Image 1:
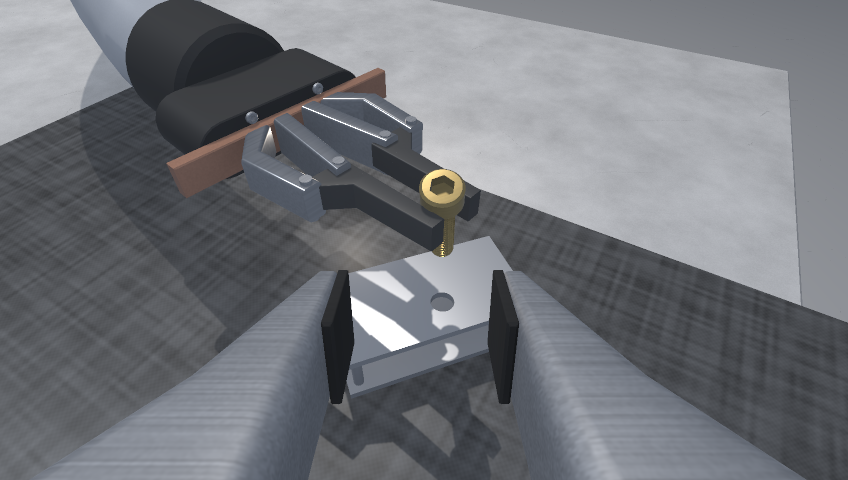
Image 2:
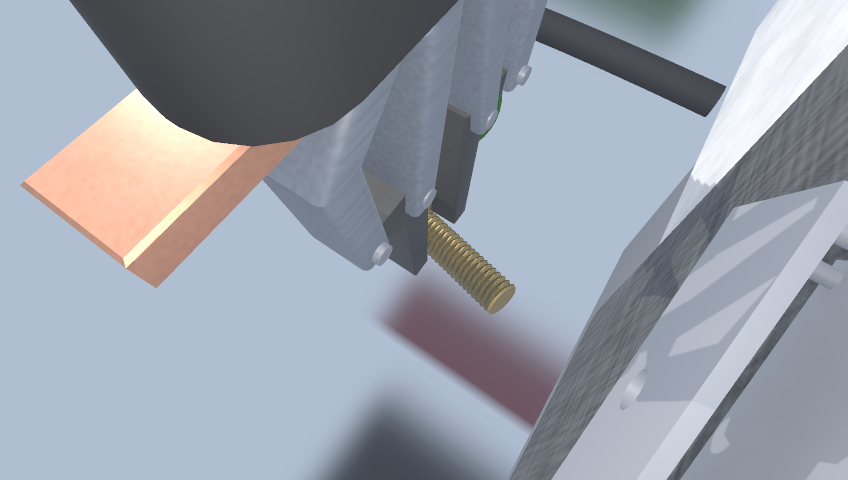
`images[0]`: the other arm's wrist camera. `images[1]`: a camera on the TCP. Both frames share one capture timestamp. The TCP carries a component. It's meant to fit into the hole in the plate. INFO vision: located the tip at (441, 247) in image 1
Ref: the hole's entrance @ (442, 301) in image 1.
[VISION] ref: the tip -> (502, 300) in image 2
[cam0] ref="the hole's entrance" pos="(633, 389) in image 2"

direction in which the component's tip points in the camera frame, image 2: [0.64, 0.61, -0.46]
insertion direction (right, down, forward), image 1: [-0.01, 0.70, 0.71]
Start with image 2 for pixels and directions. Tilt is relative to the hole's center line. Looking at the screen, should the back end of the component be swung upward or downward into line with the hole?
downward
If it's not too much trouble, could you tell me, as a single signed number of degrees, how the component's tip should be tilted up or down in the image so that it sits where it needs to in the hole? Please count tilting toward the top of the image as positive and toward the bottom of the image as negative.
+11°
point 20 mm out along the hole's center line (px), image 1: (444, 274)
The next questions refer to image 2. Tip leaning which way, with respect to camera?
Toward the camera.
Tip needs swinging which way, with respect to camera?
Away from the camera.
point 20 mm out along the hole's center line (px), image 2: (558, 341)
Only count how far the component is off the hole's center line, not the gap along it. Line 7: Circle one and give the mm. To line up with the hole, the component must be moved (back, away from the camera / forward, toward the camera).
Back, away from the camera, 2 mm
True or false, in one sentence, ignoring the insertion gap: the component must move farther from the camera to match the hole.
True, it must move farther from the camera.
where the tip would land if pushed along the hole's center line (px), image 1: (438, 300)
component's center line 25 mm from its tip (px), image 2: (438, 240)
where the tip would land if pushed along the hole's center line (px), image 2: (637, 386)
